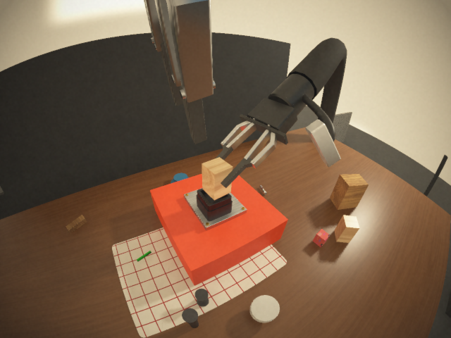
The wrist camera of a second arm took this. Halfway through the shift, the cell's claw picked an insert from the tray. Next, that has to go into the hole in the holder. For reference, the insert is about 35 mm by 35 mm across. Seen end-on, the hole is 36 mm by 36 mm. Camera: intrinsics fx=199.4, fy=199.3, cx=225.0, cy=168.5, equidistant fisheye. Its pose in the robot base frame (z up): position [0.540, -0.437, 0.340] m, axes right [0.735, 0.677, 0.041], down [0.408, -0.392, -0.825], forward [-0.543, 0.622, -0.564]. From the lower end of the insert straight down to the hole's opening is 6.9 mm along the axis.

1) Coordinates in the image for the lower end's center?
[216, 190]
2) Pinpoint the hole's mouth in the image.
[214, 193]
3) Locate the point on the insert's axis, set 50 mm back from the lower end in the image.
[217, 166]
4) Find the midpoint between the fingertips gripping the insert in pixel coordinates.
[215, 178]
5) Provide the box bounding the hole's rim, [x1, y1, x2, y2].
[200, 184, 228, 203]
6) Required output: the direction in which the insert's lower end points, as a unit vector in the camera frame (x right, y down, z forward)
[-0.04, 0.83, 0.56]
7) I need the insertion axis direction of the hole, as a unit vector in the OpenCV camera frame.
[-0.04, 0.82, 0.56]
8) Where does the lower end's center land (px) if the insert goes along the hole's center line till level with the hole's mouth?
[216, 193]
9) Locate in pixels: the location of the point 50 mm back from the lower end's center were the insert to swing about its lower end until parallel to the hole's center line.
[217, 166]
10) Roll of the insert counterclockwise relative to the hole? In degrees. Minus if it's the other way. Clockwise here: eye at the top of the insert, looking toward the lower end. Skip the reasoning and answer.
6
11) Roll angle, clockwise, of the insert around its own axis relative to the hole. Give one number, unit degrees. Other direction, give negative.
-6
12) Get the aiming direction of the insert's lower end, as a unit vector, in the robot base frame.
[0.00, 0.00, -1.00]
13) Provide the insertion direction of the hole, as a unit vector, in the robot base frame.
[0.00, 0.00, -1.00]
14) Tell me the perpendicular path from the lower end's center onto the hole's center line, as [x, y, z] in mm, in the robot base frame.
[-3.2, -3.0, 0.0]
